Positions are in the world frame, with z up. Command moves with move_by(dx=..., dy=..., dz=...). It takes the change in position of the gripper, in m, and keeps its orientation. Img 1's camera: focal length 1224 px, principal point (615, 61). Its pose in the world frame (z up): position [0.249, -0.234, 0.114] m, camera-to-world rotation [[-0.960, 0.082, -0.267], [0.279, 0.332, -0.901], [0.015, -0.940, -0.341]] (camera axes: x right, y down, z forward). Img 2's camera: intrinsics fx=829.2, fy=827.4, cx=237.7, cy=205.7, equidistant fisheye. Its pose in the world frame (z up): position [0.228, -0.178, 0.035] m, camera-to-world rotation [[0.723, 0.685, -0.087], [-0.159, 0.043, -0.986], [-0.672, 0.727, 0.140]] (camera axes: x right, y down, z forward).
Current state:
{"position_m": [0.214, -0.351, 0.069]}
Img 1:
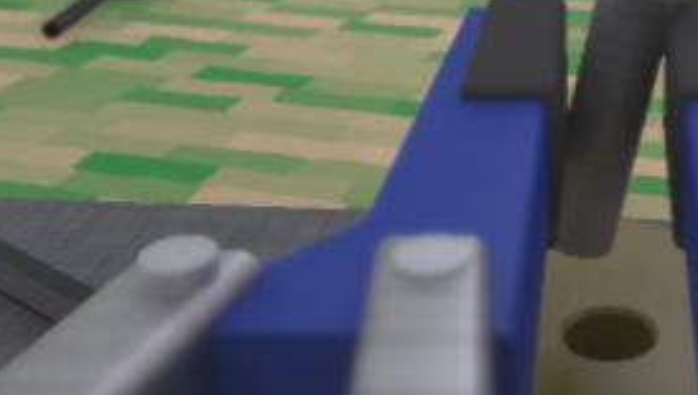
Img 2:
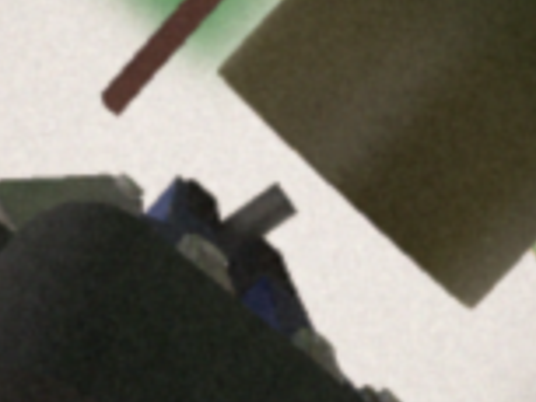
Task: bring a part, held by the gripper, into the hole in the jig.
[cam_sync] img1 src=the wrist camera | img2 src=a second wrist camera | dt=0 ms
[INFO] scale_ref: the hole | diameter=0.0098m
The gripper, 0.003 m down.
move_by(dx=0.000, dy=0.000, dz=-0.003)
